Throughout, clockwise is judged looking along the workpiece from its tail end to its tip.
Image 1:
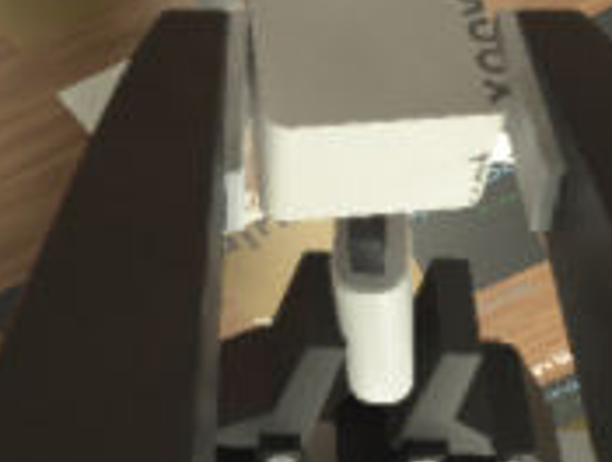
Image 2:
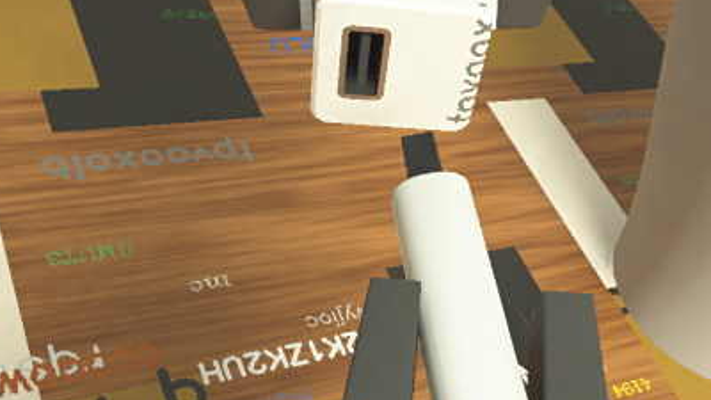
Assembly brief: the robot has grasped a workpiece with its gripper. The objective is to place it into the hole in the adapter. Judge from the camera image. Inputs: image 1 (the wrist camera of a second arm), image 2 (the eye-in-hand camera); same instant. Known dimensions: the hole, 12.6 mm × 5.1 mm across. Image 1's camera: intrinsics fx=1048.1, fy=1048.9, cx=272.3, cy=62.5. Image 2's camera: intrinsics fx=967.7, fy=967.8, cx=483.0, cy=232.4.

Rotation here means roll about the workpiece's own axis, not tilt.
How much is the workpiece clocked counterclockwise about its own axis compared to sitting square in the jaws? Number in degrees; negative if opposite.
7
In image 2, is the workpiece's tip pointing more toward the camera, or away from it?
away
